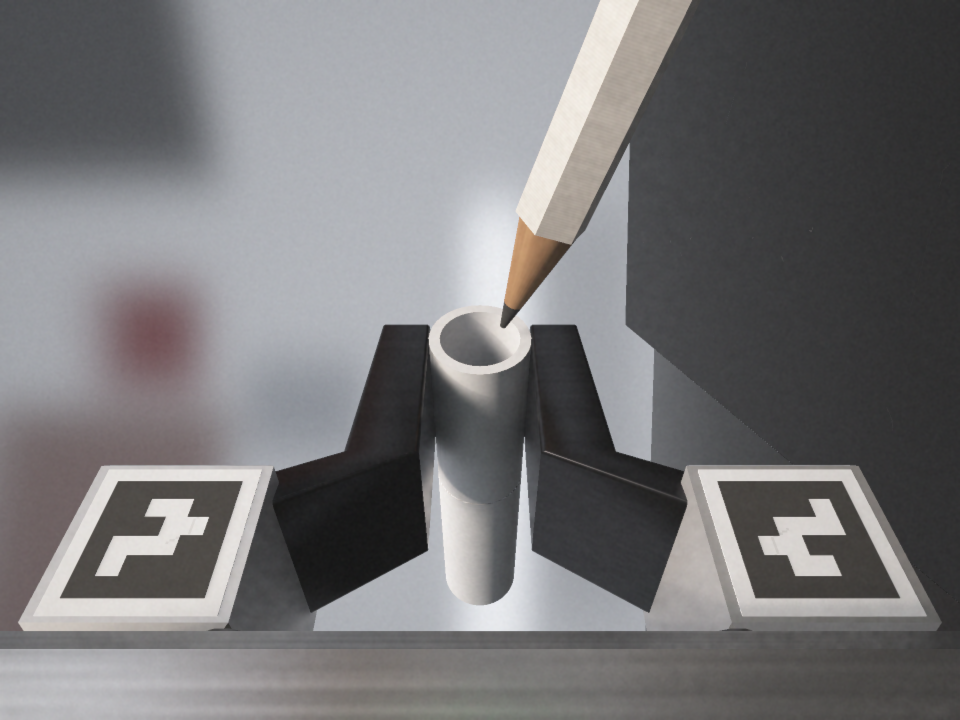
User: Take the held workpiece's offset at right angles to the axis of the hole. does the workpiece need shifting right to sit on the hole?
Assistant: no

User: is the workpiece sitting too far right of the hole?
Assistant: yes

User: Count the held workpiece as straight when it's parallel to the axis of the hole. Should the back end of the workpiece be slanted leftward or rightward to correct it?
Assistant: It should be slanted leftward.
